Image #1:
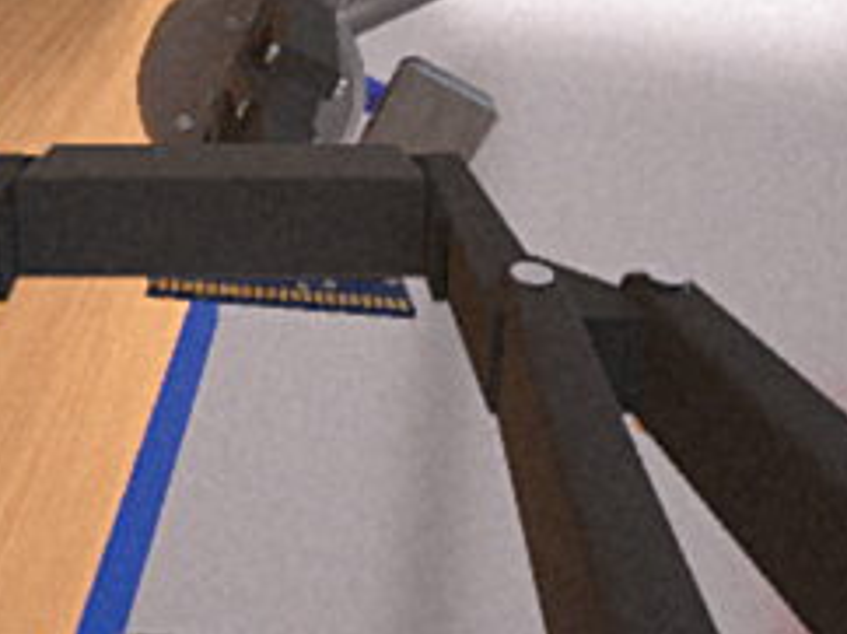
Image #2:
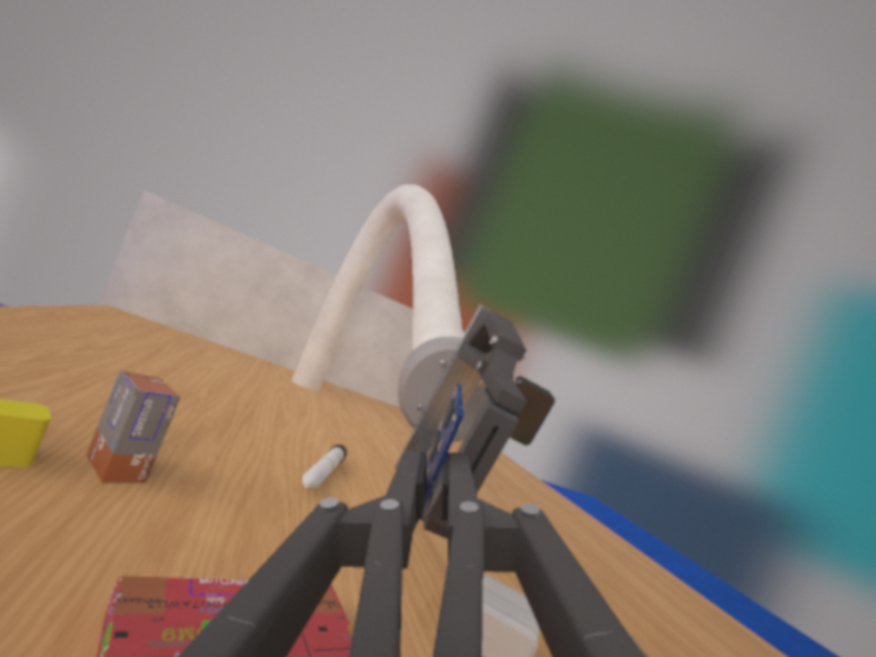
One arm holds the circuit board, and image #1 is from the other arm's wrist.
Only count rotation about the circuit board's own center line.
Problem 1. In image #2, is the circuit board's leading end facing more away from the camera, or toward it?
Away

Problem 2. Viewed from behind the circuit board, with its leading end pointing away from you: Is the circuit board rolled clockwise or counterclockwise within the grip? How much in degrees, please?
20.8° clockwise

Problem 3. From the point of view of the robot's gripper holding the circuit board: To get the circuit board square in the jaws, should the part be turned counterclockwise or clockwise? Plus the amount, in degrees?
20.8° counterclockwise

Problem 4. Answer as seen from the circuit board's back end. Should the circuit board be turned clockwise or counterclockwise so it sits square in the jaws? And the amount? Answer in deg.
20.8° counterclockwise

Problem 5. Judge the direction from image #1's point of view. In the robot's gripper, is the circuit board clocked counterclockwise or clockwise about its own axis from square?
Counterclockwise
